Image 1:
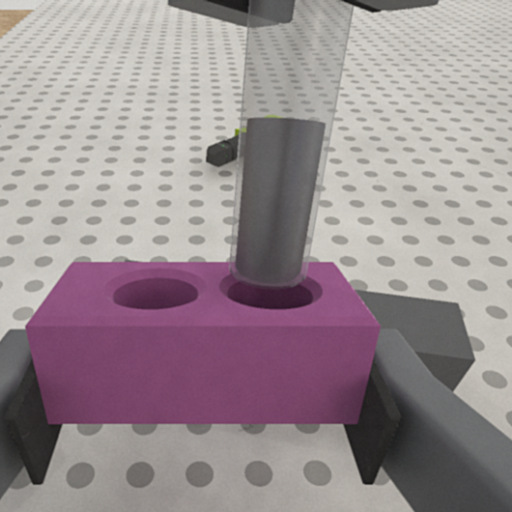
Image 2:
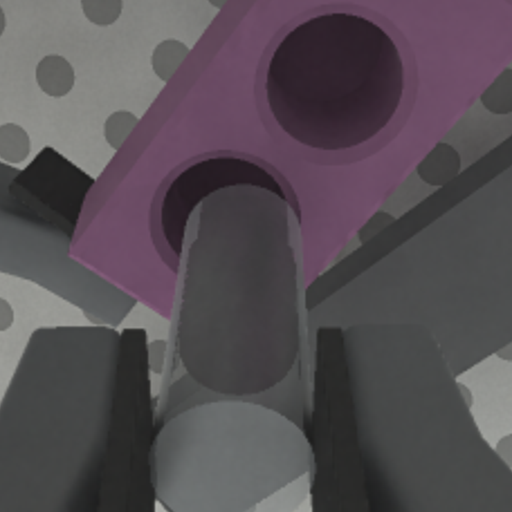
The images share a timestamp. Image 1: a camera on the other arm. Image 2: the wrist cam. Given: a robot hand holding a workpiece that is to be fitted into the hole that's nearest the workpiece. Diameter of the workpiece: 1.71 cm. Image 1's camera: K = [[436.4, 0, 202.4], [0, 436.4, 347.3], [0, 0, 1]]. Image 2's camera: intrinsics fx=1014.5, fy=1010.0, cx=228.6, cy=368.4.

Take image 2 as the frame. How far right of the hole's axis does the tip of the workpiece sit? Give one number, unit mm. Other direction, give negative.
2.6

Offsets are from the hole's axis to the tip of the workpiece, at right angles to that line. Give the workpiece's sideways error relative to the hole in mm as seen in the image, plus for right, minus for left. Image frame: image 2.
+2.6 mm

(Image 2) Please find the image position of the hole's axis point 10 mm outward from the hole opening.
[224, 252]

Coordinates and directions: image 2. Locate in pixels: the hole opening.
[225, 222]

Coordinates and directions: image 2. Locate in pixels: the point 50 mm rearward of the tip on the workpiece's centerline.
[232, 444]

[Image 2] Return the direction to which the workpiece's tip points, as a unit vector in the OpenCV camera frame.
[0.03, -0.55, 0.83]

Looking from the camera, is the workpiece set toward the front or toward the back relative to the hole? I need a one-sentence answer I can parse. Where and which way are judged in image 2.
It is set toward the back.

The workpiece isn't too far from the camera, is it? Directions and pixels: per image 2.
Yes, it is.

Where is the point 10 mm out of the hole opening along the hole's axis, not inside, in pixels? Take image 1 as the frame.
[274, 242]

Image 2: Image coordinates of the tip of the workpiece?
[243, 235]

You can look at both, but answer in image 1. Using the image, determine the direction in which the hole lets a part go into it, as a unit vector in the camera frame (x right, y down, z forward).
[0.00, 0.85, 0.52]

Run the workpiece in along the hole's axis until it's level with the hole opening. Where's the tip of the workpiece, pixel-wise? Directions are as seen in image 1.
[266, 281]

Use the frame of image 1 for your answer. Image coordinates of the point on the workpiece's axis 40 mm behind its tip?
[293, 60]

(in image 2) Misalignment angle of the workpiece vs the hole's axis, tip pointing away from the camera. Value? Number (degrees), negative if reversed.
-1

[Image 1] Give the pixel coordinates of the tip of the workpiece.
[266, 274]

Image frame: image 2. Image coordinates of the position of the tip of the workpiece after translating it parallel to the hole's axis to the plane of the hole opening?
[242, 231]

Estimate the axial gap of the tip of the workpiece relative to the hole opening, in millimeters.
1.6 mm

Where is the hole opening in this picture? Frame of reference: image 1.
[270, 286]

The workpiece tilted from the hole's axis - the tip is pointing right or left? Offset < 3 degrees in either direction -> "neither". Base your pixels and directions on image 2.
neither

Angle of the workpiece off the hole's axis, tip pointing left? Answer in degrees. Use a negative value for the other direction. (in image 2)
-2
